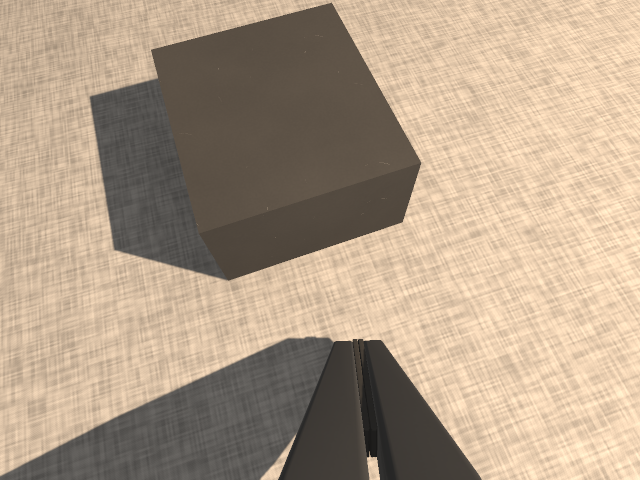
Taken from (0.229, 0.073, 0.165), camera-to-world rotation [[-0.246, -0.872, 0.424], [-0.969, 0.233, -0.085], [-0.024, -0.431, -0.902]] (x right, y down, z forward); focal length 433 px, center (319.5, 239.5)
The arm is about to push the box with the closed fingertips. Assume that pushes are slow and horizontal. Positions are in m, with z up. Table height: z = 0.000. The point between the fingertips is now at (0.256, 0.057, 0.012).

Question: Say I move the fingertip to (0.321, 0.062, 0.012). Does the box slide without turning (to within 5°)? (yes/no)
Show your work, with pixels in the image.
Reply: The push goes from (357, 350) to (299, 199).
In the image, it goes mostly up.
The center of mass is at (281, 139). Projected to the push's height, it's at (283, 152).
The push's line passes through the center of mass.
Pushing up, through the center of mass, slides it with almost no turn.
Answer: yes

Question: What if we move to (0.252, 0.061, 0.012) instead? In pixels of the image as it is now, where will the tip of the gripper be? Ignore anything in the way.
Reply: (348, 366)

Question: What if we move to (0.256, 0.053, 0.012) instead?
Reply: (368, 347)

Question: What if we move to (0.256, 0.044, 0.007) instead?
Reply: (390, 344)

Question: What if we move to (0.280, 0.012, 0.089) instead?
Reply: (542, 124)
